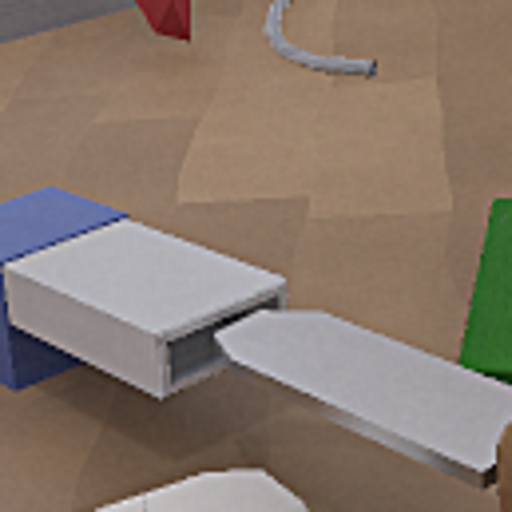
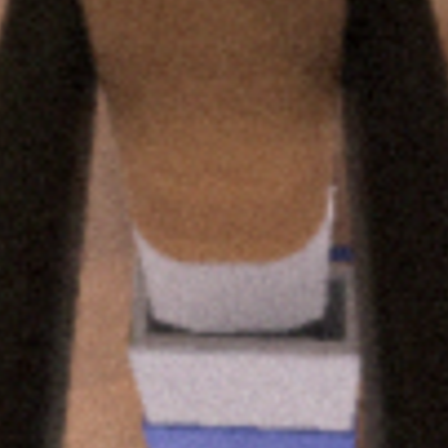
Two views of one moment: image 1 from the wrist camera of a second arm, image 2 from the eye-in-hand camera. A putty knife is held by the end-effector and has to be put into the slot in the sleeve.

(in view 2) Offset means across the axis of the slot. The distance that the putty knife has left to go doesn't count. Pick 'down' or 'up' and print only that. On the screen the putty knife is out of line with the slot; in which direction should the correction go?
up
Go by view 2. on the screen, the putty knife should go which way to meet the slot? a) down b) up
b
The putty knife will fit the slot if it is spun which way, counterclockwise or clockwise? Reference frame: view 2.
clockwise
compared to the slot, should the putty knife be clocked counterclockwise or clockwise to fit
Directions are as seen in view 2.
clockwise
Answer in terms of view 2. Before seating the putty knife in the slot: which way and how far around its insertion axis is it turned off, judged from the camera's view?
counterclockwise 3°
